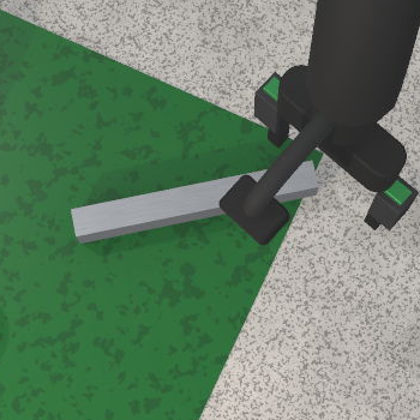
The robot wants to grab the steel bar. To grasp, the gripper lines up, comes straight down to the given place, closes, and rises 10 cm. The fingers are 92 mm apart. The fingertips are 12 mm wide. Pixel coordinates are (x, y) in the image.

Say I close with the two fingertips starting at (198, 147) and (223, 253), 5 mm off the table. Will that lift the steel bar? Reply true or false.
true
